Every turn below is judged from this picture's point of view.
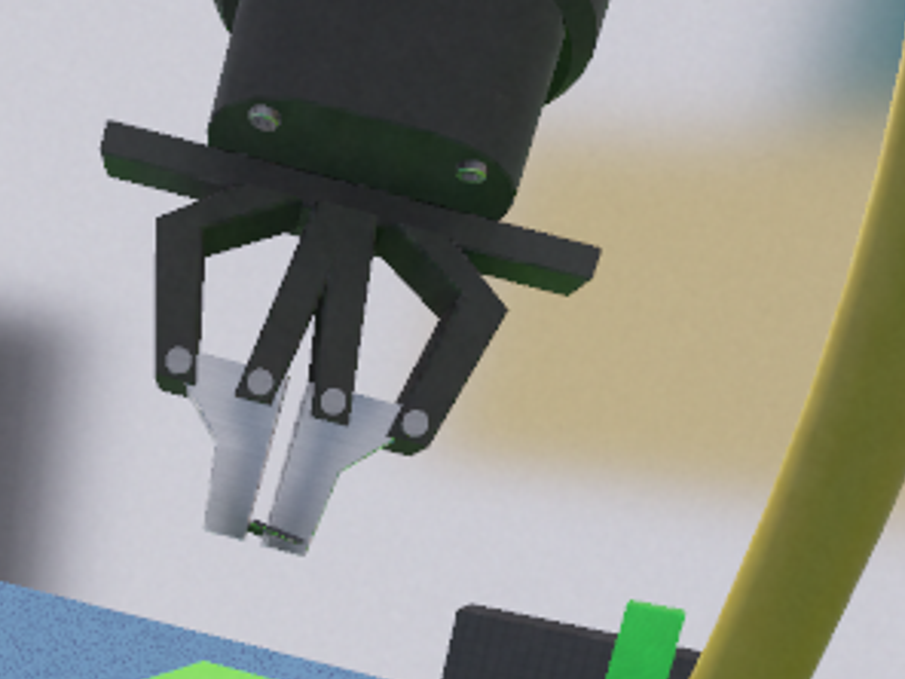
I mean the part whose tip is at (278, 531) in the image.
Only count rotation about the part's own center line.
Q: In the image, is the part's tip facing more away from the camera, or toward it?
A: toward
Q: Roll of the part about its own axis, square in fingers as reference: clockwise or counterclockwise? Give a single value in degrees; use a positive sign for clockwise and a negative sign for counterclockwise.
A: 8
